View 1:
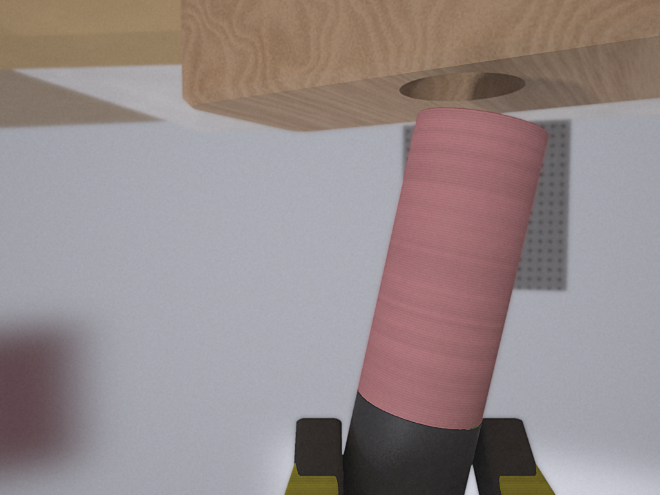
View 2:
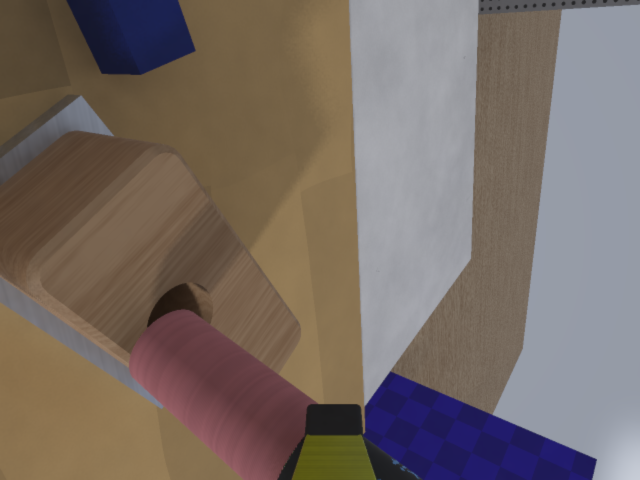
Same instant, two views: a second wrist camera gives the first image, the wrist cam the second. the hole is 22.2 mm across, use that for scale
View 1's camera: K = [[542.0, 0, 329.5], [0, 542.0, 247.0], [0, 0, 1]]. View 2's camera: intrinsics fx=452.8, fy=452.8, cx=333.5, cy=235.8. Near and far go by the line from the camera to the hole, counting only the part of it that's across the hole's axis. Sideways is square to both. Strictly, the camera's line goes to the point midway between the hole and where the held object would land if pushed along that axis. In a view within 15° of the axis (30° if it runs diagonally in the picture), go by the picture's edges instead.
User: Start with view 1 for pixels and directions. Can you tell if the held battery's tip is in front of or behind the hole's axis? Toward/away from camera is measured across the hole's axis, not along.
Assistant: In front

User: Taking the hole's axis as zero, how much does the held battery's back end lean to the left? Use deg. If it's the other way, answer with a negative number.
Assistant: +12

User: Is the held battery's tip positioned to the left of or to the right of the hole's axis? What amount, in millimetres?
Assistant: 3.5 mm right

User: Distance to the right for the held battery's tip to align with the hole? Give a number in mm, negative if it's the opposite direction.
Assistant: -3.5

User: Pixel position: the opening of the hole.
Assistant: (460, 88)

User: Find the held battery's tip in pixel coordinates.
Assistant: (481, 124)

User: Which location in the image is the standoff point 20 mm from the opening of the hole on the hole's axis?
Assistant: (459, 199)

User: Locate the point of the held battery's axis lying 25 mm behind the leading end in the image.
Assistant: (447, 274)

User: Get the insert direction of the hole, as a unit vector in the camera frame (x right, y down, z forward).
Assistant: [0.00, -1.00, -0.06]

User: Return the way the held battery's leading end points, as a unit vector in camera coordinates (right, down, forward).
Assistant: [0.21, -0.98, -0.06]

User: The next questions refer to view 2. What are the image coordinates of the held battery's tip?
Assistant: (165, 345)

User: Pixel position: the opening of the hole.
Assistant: (182, 320)

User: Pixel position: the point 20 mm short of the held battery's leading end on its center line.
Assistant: (218, 388)

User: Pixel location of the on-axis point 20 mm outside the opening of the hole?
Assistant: (229, 344)

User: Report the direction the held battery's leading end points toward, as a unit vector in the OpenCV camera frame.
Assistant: [-0.79, -0.40, 0.46]

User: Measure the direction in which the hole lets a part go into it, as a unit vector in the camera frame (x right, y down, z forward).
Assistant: [-0.81, -0.21, 0.55]

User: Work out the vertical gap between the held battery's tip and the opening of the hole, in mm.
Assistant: 8.2

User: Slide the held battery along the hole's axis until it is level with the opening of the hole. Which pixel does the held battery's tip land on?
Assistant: (147, 335)

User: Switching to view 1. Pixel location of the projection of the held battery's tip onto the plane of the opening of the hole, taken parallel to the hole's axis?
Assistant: (482, 72)
